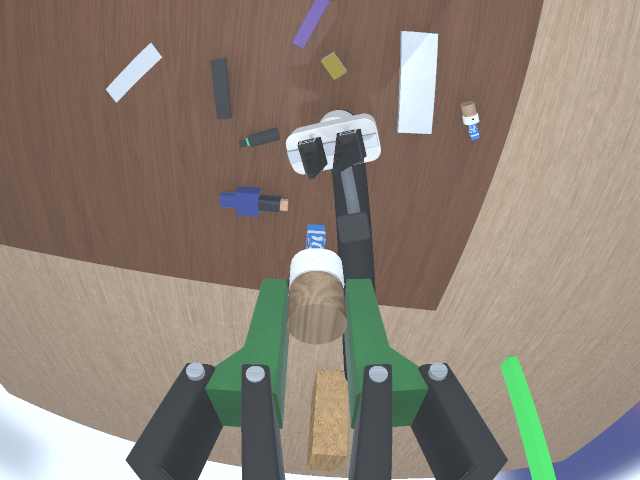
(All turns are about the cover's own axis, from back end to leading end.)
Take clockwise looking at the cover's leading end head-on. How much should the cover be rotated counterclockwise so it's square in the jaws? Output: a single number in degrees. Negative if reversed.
-5
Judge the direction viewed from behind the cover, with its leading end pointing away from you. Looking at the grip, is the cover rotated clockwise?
Yes
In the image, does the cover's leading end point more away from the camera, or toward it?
Away
